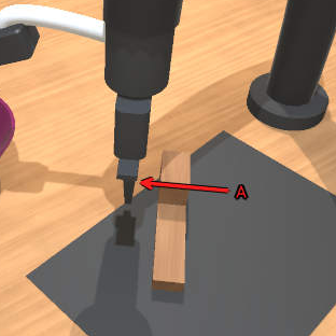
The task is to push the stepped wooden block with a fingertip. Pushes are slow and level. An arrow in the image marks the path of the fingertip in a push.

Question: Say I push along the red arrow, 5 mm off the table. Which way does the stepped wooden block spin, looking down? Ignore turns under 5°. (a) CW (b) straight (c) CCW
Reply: c

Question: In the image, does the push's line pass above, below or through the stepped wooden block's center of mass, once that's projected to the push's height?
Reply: Above it

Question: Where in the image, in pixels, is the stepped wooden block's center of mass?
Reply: (172, 206)

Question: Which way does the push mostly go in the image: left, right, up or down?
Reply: left

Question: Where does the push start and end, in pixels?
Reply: From (227, 190) to (142, 182)
